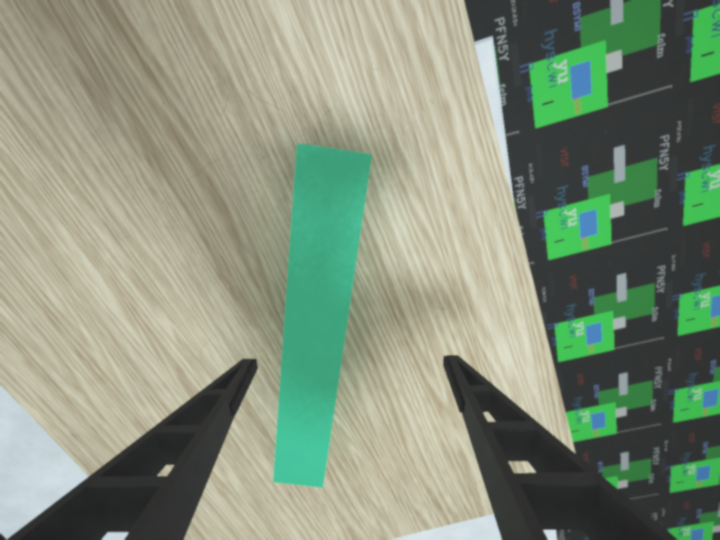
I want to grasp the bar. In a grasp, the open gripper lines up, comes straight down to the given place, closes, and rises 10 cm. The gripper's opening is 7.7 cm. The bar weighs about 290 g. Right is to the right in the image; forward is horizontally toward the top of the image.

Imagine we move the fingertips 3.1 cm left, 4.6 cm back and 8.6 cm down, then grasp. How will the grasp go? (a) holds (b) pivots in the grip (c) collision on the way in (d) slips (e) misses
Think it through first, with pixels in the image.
Open fingertips: (258, 341) and (366, 339)
Their height above the table: 1.8 cm
Way in: clear.
The fingers overlap it by 1.3 cm from their tips.
Width at the pads: 4.1 cm
Once gripped, the pads press on it about 10° from head-on.
Weight: about 290 g
Center of mass: (315, 339), 0.1 cm horizontally from the middle of where it's gripped
The pads can hold that.
Answer: a

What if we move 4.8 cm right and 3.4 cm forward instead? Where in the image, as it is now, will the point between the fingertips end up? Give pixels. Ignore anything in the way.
(476, 288)
